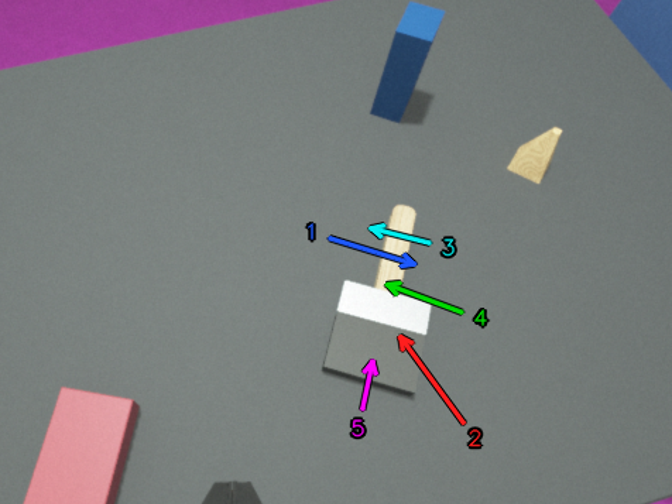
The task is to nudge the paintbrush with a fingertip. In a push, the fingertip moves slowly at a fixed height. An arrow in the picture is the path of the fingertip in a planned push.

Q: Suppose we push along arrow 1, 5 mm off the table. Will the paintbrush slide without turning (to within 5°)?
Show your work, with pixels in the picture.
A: The push goes from [330, 238] to [413, 263].
In the picture, it goes mostly right.
The center of mass is at [382, 308].
The push's line passes above the center of mass.
Pushing right, above the center of mass, turns it clockwise.
Answer: No
